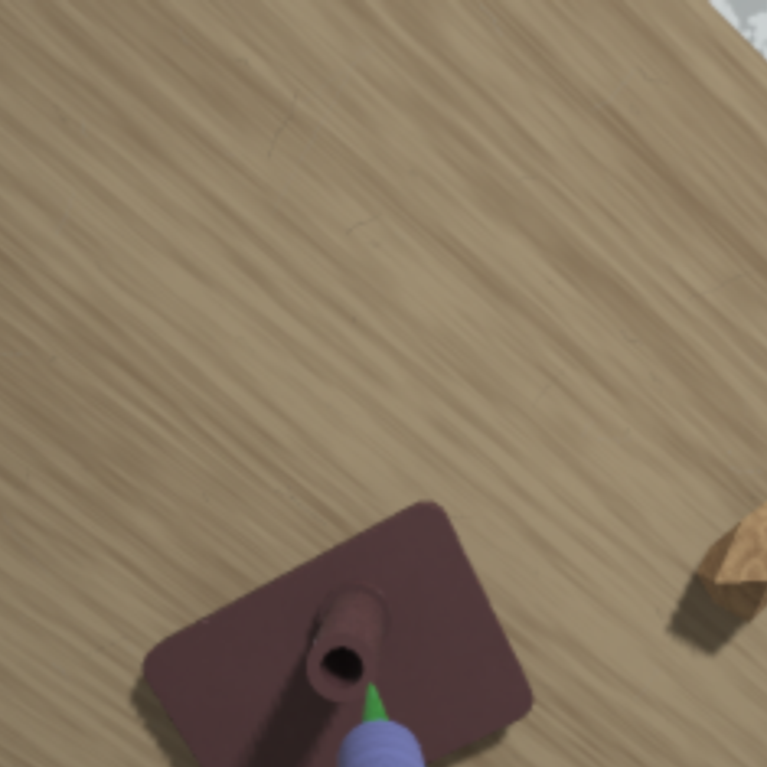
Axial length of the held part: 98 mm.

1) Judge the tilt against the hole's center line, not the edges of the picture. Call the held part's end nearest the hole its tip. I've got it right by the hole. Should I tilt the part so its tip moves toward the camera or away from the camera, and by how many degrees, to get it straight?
Tip toward the camera, 3°
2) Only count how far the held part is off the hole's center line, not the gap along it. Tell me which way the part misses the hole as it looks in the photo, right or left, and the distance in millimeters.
Right, 7.4 millimeters
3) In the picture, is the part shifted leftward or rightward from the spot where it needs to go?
It's shifted rightward.
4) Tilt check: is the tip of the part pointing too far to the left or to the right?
left
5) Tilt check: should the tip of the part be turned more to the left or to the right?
right
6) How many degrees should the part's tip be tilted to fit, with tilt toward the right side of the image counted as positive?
4°
